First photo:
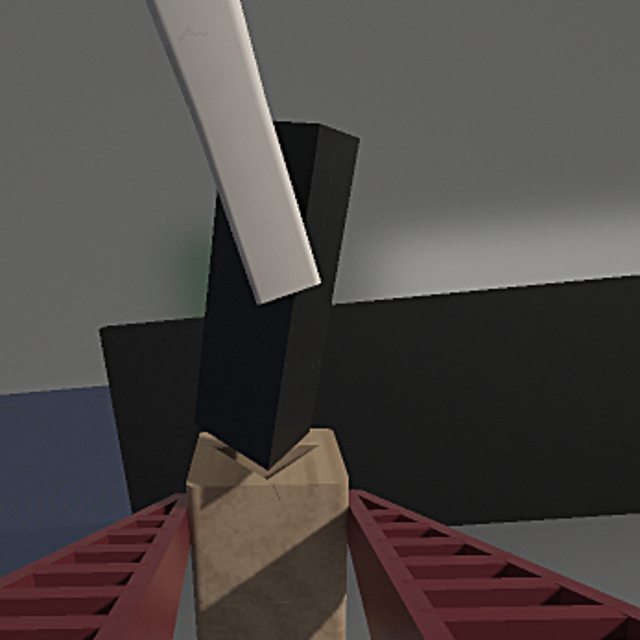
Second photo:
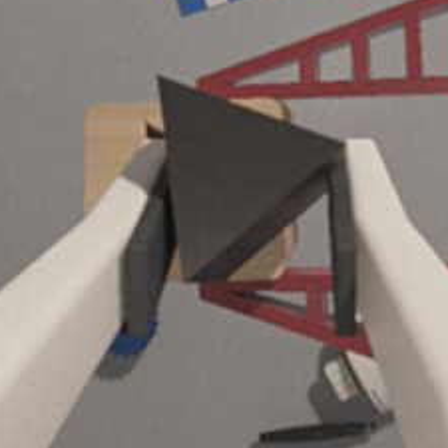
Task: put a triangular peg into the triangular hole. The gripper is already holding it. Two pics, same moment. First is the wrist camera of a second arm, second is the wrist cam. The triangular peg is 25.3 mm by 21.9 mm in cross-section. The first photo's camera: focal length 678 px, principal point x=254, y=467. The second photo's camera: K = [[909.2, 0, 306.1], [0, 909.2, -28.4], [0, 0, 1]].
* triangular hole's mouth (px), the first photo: x=266, y=454
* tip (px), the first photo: x=257, y=441
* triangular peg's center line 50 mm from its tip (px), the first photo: x=293, y=181
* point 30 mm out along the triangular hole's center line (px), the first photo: x=263, y=323
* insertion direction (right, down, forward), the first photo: [0.03, 0.94, 0.35]
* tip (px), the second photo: x=254, y=201
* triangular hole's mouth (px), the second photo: x=182, y=190
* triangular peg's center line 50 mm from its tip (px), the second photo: x=234, y=172
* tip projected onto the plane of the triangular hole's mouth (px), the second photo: x=259, y=197
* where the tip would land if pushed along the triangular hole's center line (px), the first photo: x=258, y=477

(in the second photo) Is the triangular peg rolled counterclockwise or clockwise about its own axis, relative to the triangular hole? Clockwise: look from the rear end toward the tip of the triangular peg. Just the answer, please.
counterclockwise

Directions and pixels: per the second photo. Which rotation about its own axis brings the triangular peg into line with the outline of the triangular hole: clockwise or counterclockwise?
clockwise

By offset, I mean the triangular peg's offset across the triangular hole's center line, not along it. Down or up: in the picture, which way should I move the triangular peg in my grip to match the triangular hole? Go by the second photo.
up

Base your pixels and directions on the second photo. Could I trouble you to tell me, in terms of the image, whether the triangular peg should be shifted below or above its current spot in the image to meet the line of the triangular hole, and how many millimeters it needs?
Above, 1 mm

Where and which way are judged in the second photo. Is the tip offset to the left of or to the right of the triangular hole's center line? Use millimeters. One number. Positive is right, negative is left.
15

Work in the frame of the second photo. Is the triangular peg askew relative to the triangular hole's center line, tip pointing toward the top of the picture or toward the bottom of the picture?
down

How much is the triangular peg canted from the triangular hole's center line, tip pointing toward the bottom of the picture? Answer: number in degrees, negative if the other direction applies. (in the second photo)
9

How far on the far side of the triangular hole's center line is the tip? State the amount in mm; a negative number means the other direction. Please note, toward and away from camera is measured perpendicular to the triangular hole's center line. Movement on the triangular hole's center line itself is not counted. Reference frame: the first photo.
-15
